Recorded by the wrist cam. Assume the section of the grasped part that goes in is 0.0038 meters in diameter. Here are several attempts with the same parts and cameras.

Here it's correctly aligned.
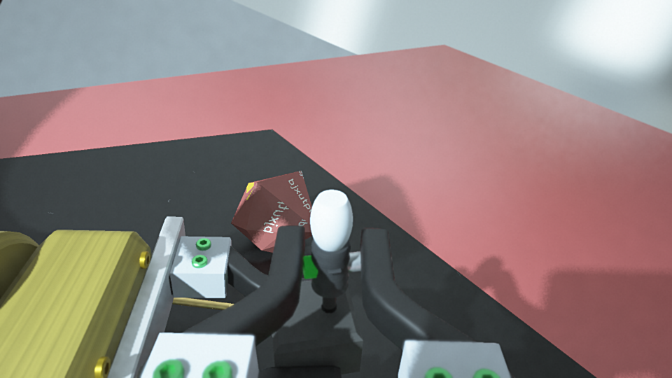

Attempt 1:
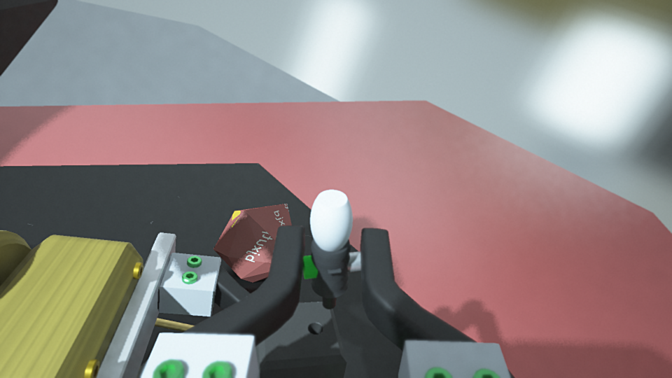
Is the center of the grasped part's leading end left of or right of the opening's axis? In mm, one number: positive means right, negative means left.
2.7
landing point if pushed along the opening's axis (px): (324, 329)
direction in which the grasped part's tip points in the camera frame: [-0.03, 0.81, 0.58]
